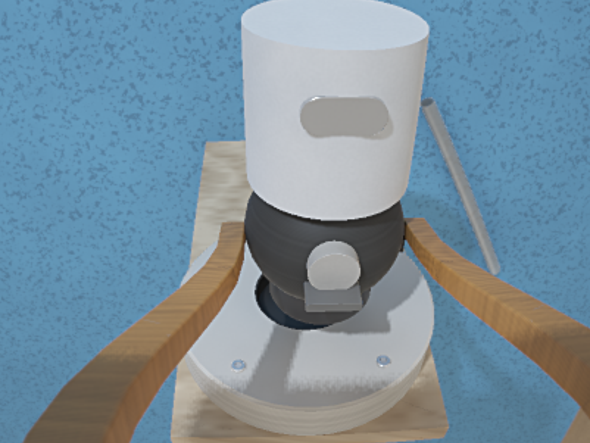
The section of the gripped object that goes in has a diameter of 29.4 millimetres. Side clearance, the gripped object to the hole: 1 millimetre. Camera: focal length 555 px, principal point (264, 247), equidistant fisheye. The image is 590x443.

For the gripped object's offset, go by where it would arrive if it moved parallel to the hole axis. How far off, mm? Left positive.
-5 mm
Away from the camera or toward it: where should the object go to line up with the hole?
Away from it
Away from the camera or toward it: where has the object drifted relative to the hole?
Toward it
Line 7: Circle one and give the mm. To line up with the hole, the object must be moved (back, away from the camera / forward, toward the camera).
Back, away from the camera, 13 mm
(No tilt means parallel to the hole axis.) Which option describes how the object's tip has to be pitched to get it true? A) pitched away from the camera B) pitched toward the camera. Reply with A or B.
A
